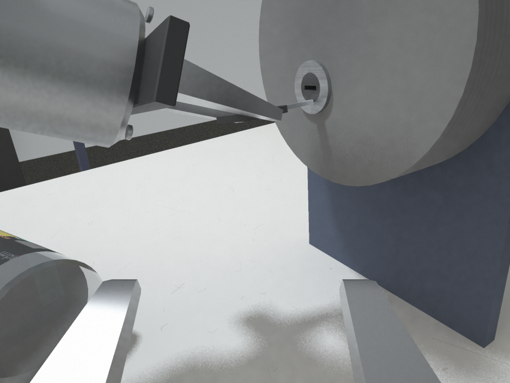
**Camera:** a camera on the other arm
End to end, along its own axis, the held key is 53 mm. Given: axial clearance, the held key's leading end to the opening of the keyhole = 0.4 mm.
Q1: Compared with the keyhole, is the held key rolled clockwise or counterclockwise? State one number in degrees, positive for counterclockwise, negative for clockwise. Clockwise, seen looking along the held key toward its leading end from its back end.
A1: 7.8
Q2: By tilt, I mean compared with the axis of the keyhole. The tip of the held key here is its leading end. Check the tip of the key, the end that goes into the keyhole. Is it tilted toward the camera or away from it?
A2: Away from it
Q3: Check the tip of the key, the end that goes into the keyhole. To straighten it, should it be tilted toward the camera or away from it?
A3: Toward the camera
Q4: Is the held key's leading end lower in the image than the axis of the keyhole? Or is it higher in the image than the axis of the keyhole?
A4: Lower
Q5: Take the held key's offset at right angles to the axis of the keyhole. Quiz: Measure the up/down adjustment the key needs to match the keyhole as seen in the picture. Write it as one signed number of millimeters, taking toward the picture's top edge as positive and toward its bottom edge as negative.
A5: +7 mm
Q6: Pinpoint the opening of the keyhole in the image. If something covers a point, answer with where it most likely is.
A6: (310, 87)
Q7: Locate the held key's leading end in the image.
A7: (310, 101)
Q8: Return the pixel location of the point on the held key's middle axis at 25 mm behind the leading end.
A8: (276, 109)
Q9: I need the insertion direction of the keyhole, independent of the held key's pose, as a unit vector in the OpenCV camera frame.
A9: [0.85, -0.24, 0.47]
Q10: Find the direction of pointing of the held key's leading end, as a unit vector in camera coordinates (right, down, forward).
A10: [0.73, -0.29, 0.62]
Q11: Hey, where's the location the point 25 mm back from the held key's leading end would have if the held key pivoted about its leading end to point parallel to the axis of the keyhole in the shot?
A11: (269, 108)
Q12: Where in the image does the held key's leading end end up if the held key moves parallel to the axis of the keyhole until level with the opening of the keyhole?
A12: (311, 101)
